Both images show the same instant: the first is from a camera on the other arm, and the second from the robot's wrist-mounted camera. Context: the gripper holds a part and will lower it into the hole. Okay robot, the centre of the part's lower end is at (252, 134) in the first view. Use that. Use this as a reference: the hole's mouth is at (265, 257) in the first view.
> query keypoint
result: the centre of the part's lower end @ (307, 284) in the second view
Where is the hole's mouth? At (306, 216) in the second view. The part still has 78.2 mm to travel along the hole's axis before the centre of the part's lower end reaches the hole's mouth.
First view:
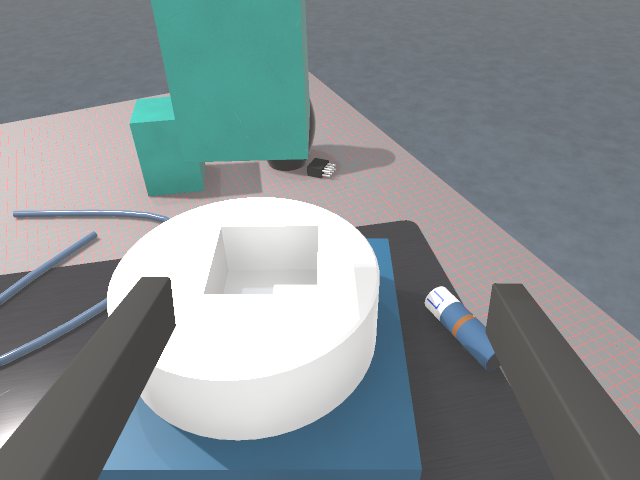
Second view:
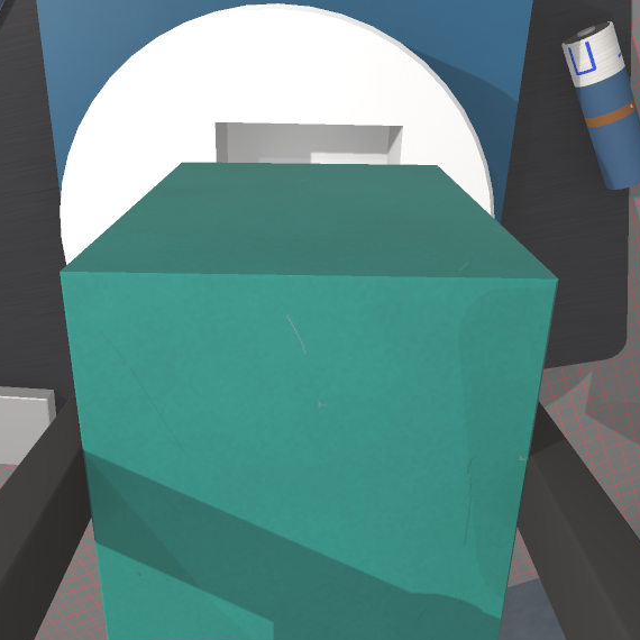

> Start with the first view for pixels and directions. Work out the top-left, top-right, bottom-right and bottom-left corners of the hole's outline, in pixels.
(221, 227), (318, 225), (316, 293), (203, 294)
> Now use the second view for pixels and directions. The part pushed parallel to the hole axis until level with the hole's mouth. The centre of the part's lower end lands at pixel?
(306, 206)
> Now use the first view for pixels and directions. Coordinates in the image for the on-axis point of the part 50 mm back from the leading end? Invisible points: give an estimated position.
(240, 31)
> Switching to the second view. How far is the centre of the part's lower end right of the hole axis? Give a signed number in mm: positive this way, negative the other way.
0.0
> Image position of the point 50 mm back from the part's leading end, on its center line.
(305, 375)
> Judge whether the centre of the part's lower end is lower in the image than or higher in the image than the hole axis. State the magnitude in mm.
Higher, 3.5 mm
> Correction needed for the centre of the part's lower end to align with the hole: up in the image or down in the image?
Down
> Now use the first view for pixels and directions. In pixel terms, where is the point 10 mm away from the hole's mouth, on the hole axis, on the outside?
(263, 244)
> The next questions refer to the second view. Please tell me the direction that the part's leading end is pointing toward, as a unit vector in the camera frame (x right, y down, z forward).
[0.03, -0.39, 0.92]
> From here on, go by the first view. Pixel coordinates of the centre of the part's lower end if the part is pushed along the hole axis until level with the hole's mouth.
(265, 253)
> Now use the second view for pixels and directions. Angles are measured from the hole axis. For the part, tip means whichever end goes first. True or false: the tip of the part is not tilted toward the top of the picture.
True
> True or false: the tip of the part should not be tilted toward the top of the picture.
False
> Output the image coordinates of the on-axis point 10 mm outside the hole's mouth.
(306, 223)
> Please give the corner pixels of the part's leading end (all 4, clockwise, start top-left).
(182, 161), (436, 164), (416, 392), (194, 387)
